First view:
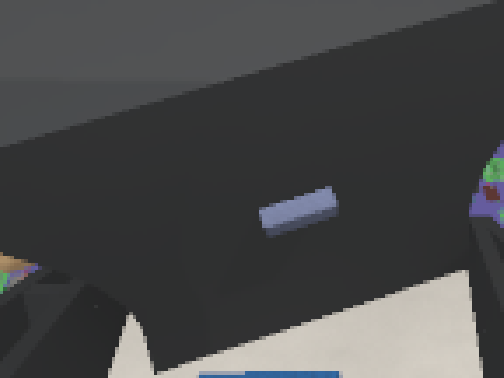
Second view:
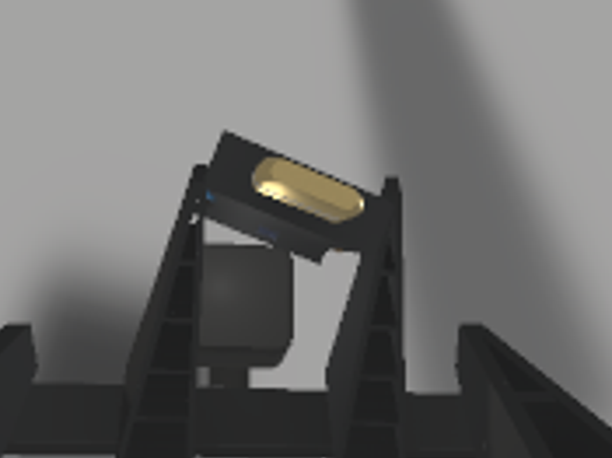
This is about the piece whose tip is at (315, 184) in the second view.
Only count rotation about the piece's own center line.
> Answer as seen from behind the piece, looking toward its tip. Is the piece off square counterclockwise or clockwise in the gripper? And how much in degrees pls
19° counterclockwise
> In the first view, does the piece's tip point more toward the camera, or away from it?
Away
